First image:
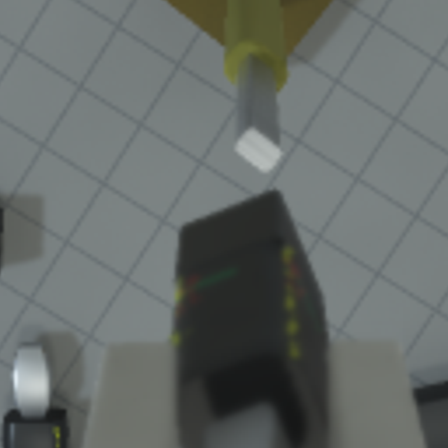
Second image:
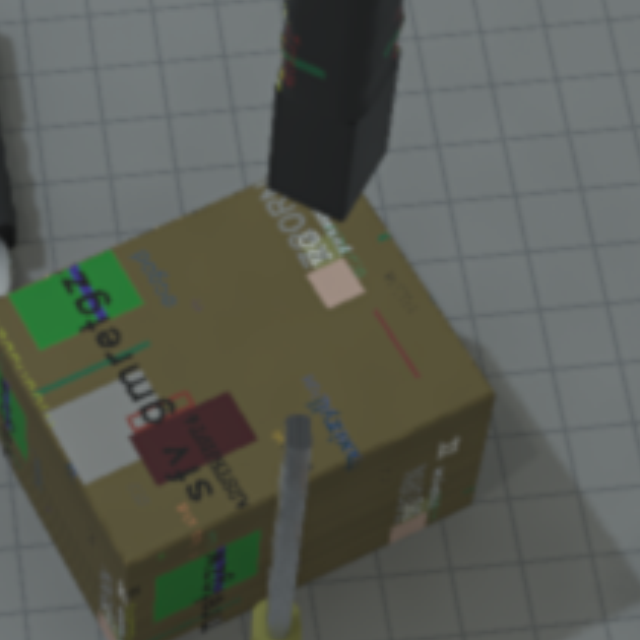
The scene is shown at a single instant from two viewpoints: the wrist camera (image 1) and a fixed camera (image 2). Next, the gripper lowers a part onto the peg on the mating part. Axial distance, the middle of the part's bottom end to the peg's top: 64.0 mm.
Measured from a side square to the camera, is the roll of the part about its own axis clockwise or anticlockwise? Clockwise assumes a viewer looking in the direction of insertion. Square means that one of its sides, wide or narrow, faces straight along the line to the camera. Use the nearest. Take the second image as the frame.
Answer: clockwise
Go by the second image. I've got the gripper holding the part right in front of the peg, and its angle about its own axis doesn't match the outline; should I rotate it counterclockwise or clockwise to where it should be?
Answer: Rotate it 30° counterclockwise.
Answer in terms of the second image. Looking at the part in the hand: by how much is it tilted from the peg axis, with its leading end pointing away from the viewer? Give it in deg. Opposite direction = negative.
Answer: 0
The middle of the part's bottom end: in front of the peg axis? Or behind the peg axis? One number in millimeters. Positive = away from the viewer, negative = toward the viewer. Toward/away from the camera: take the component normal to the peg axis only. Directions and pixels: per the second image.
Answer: 1.3
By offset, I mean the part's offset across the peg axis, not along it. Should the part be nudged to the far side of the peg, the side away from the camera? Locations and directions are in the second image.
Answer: No
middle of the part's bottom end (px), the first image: [251, 265]
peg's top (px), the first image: [258, 150]
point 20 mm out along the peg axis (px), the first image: [259, 182]
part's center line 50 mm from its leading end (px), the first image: [253, 416]
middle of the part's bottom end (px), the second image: [326, 168]
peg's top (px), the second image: [298, 432]
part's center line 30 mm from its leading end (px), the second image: [343, 23]
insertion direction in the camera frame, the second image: [0.02, 0.53, 0.85]
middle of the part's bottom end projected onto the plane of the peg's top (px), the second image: [298, 423]
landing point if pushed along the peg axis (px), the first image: [250, 143]
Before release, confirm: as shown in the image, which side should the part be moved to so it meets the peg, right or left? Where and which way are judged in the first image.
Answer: Right
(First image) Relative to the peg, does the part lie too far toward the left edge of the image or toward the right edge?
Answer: It lies too far toward the left edge.
